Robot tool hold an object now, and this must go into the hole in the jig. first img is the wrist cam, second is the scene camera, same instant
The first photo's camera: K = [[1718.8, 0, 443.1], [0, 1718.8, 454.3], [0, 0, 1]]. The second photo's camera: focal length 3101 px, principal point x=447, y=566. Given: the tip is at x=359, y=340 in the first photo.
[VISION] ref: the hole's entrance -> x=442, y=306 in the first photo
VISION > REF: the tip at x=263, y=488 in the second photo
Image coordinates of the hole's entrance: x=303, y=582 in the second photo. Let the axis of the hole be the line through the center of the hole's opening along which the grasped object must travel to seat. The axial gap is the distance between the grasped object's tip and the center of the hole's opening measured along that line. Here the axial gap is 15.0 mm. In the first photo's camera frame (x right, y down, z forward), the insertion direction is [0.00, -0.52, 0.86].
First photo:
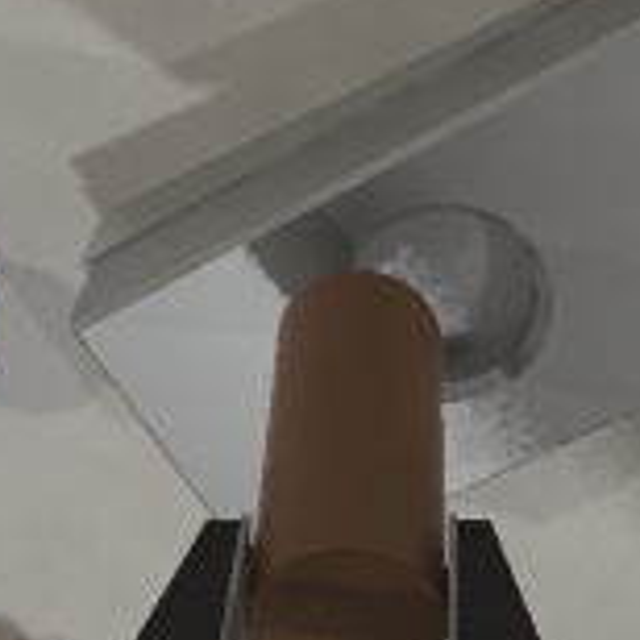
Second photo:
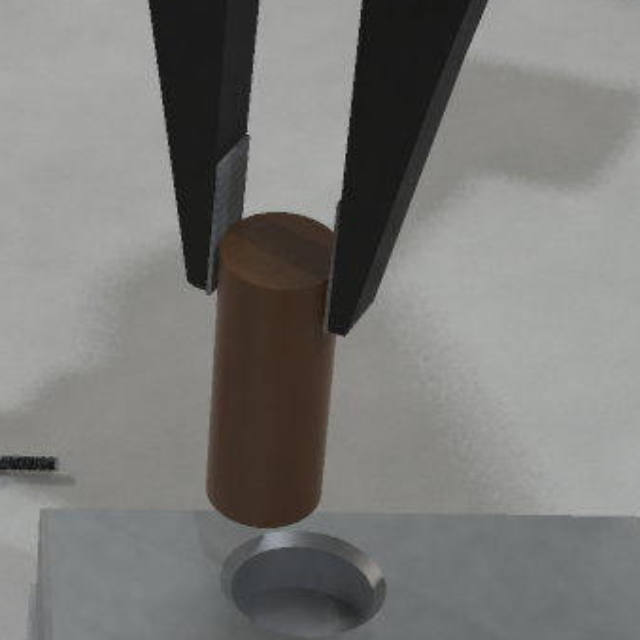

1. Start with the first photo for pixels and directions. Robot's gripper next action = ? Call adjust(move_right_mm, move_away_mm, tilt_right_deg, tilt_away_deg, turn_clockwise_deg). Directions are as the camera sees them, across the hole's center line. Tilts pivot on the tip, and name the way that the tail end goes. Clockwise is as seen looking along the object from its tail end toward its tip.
adjust(10.3, 2.1, -1, -5, 0)

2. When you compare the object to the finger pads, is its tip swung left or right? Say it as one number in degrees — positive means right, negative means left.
-1
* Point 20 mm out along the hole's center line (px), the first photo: x=442, y=379
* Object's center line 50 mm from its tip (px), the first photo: x=347, y=613
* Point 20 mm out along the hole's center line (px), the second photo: x=313, y=491
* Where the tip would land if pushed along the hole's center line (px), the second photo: x=256, y=555
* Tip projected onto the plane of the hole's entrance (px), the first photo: x=364, y=287

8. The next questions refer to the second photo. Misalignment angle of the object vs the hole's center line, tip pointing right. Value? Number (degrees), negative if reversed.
1
